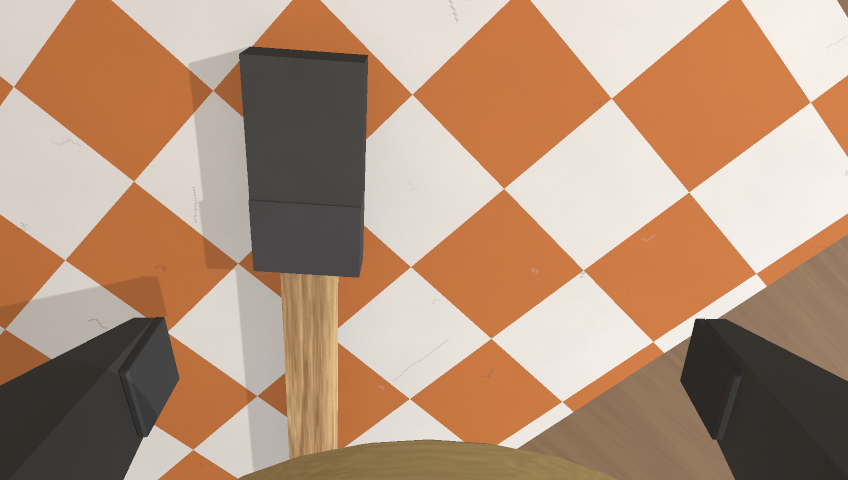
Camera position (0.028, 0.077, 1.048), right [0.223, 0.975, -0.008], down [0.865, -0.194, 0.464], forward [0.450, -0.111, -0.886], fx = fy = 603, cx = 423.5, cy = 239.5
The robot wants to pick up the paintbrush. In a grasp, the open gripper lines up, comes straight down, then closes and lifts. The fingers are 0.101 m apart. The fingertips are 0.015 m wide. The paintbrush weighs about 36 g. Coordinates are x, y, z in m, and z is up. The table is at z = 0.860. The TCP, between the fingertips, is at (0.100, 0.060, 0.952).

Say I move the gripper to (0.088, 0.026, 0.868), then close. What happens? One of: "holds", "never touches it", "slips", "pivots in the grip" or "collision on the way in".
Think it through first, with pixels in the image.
Open fingertips: (159, 174) and (476, 174)
Their height above the table: 0.008 m
Way in: clear.
The fingers overlap it by 0.005 m from their tips.
Width at the pads: 0.036 m
Once gripped, the pads press on it head-on.
Weight: about 36 g
Center of mass: (310, 274), 0.038 m horizontally from the middle of where it's gripped
The pads can hold that.
Answer: holds

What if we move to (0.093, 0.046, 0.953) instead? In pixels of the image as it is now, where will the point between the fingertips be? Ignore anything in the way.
(351, 334)

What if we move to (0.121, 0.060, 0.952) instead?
(450, 425)

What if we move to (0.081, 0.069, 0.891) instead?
(444, 148)

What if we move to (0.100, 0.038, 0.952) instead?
(320, 368)
